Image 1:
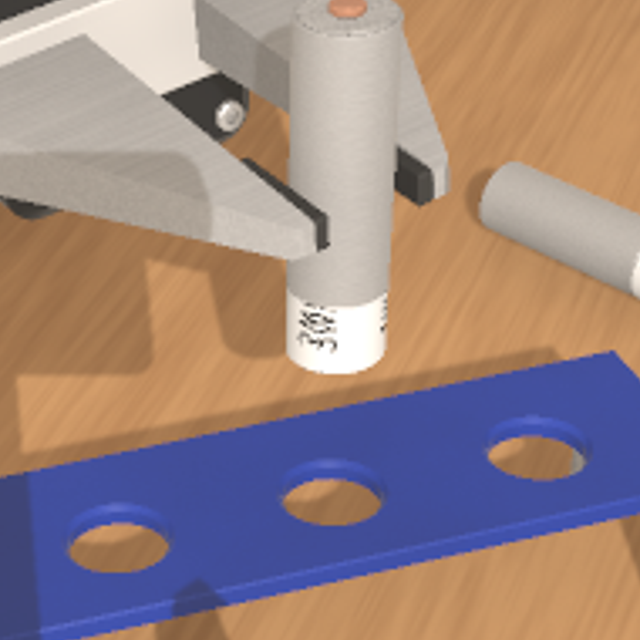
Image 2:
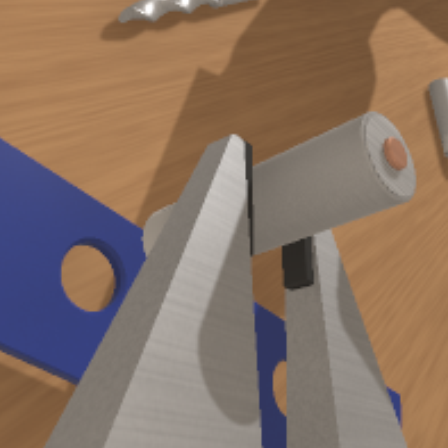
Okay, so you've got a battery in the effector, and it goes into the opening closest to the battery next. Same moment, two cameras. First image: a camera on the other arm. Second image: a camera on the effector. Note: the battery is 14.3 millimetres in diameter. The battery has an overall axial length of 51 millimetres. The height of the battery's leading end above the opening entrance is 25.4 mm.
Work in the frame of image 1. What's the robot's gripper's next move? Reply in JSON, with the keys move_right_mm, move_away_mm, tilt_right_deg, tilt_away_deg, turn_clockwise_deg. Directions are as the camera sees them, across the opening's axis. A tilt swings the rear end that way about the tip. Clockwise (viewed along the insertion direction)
{"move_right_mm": 0.3, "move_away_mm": 0.2, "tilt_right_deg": 0, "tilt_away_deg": 0, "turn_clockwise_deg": 0}
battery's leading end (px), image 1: [335, 349]
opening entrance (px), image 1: [332, 491]
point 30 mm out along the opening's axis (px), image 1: [338, 321]
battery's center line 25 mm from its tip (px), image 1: [340, 191]
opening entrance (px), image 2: [94, 275]
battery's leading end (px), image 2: [170, 245]
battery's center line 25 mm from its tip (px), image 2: [265, 206]
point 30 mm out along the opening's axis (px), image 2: [184, 238]
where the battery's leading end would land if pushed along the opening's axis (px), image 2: [95, 276]
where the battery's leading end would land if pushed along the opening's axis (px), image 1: [330, 492]
